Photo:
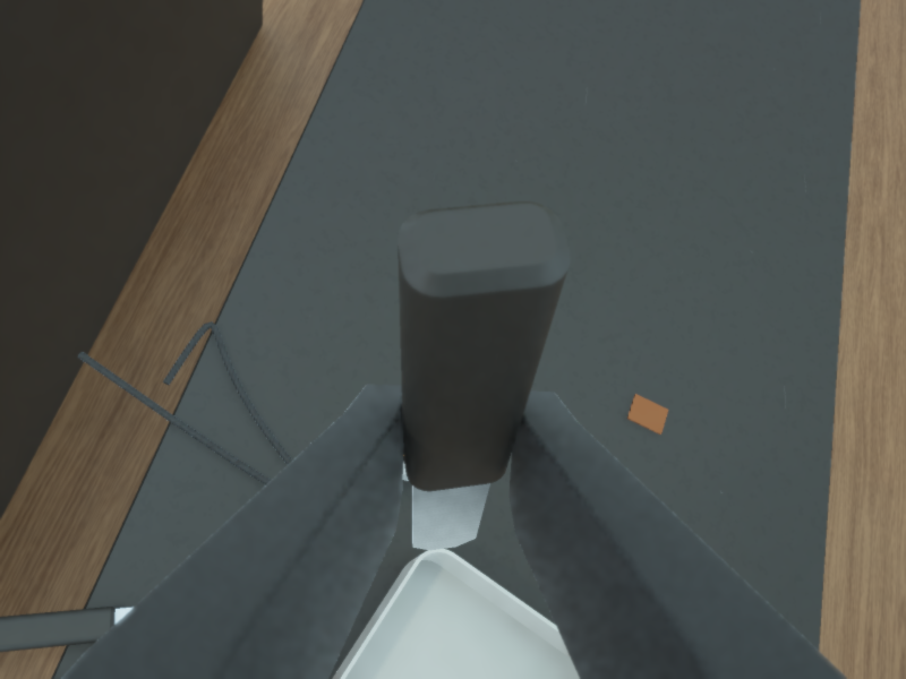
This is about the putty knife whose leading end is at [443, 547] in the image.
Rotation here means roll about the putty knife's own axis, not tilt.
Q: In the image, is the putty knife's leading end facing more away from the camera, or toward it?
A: Away

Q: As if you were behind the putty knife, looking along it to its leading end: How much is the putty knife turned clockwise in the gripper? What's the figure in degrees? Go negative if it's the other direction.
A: -11
